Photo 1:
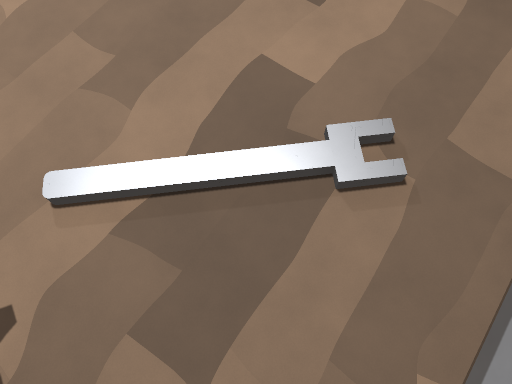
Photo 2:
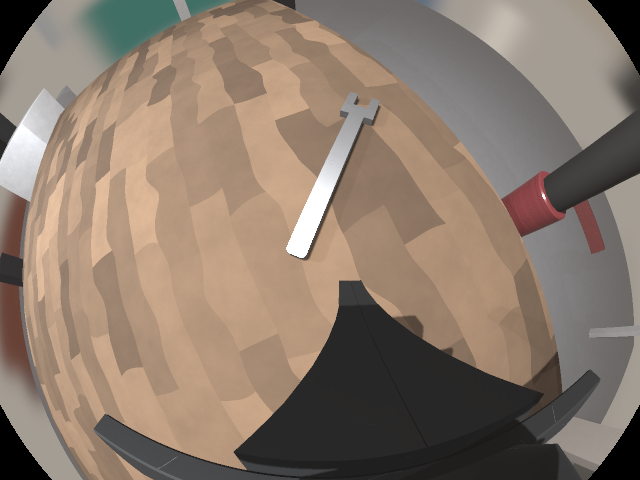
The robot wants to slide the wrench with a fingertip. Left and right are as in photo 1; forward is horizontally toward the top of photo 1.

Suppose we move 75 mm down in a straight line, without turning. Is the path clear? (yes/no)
yes
